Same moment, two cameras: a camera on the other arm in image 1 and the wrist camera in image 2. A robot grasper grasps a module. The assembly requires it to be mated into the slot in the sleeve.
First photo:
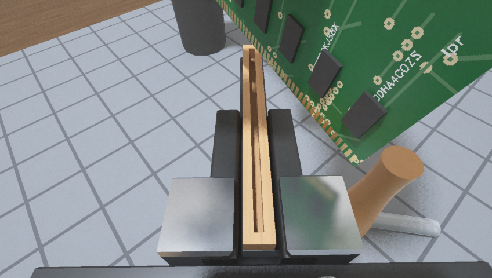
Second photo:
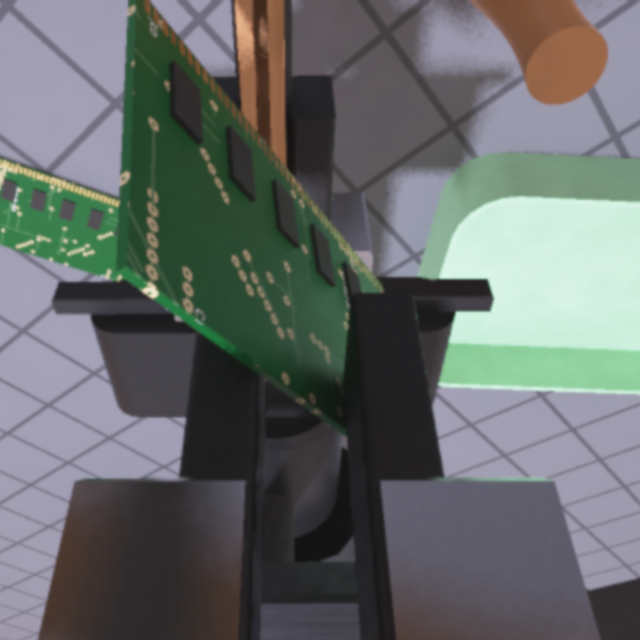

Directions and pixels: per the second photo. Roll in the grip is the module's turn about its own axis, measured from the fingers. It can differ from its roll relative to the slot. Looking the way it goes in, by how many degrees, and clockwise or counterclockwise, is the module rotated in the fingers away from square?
It's rotated 31° counterclockwise away from square.
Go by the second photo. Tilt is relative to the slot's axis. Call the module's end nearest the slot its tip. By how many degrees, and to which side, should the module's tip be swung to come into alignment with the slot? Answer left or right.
6 degrees, right
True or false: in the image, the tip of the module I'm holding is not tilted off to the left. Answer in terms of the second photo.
False
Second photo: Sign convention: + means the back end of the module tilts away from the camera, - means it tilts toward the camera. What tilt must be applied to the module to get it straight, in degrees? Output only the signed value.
-10
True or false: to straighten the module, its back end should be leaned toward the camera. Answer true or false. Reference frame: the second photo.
true
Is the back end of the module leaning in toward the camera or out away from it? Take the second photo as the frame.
away
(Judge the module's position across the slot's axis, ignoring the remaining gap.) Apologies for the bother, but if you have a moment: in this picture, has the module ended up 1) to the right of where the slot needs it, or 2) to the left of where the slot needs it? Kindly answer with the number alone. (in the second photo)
1
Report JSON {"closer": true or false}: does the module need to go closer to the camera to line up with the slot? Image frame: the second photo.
{"closer": false}
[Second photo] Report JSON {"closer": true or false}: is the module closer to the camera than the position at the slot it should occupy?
{"closer": true}
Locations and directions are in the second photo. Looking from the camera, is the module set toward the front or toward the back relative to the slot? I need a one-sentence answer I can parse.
It is set toward the front.
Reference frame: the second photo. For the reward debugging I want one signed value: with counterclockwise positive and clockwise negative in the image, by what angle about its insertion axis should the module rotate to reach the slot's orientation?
-31°
